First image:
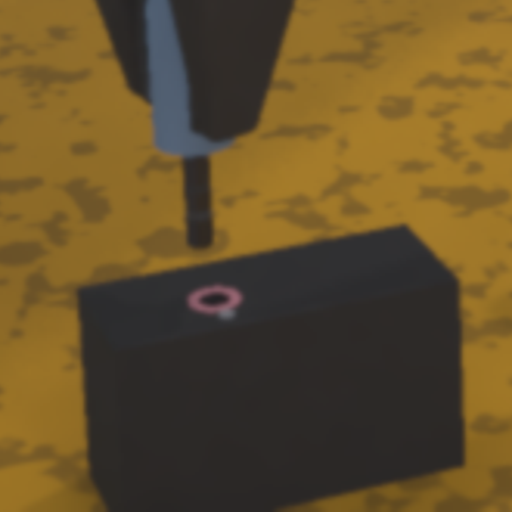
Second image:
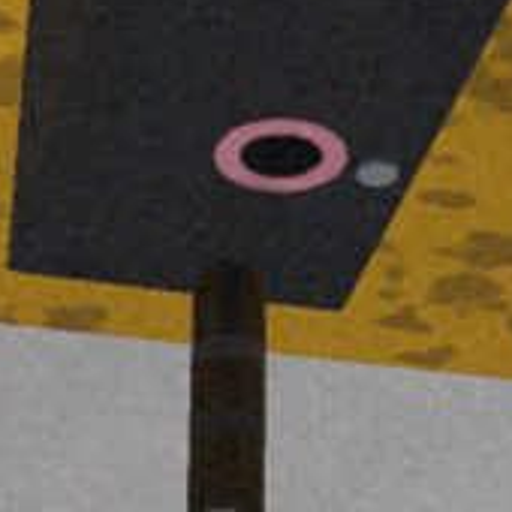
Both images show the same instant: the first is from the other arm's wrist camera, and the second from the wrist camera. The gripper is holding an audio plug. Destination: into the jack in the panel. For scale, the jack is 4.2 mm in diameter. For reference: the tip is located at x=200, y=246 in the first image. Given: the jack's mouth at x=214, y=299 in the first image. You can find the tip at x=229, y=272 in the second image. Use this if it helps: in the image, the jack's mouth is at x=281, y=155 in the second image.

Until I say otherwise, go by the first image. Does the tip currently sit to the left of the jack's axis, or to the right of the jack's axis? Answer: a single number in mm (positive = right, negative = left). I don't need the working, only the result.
-1.4
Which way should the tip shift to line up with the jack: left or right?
Right
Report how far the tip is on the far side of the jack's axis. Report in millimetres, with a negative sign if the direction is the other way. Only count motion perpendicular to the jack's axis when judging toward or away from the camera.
+2.0
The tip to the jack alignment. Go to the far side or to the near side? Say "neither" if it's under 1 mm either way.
Near side
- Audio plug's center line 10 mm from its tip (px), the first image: x=196, y=170
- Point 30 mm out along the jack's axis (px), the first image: x=202, y=70
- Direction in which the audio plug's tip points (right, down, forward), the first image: [0.03, 0.98, 0.21]
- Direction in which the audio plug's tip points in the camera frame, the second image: [-0.01, -0.73, 0.69]
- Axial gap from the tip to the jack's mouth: 6.3 mm
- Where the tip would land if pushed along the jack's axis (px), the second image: x=231, y=157
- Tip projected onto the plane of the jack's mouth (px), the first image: x=203, y=293
